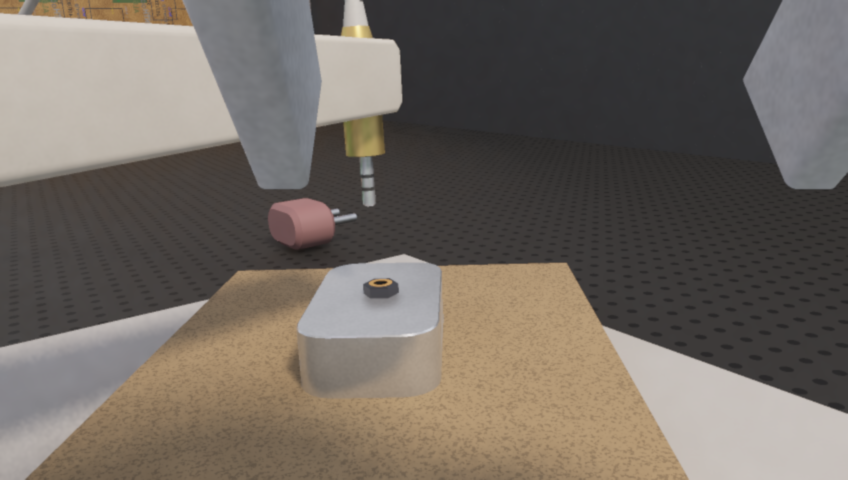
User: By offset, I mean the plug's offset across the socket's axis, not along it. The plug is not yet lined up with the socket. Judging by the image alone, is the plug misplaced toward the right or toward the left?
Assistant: Toward the left

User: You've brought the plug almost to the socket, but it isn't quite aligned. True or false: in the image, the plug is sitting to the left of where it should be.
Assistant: True

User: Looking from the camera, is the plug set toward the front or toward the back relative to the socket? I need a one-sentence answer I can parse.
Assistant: It is set toward the front.
